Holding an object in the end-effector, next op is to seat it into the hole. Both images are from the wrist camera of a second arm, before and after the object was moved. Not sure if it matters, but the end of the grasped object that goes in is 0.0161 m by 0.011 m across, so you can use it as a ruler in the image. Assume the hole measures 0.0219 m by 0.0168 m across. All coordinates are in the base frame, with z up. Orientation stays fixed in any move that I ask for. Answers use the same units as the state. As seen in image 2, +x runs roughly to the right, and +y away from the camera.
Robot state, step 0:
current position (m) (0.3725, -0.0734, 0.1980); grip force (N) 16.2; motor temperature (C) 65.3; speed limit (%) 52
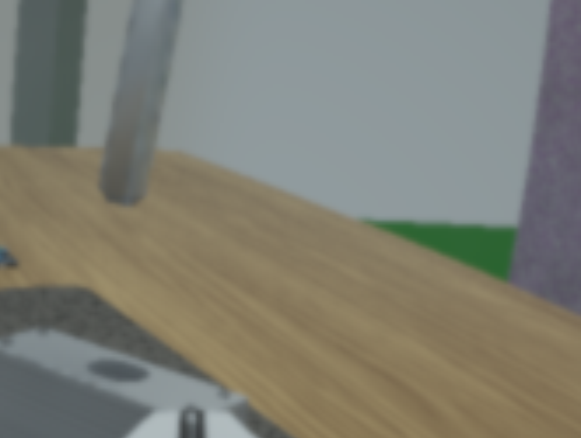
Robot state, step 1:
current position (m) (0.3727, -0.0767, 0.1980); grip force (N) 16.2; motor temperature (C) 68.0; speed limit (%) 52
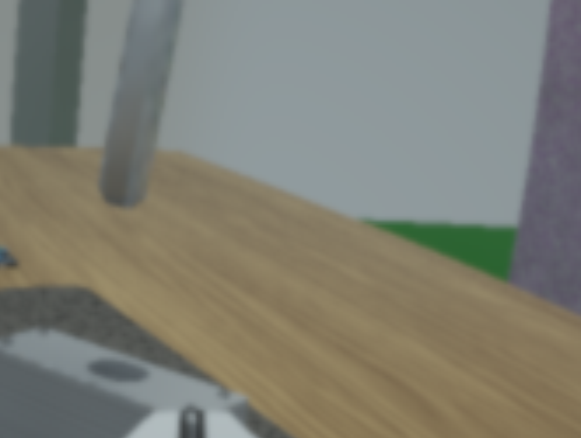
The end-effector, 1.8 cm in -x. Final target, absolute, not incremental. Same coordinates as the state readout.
(0.3547, -0.0767, 0.1980)

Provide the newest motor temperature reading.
68.0 C
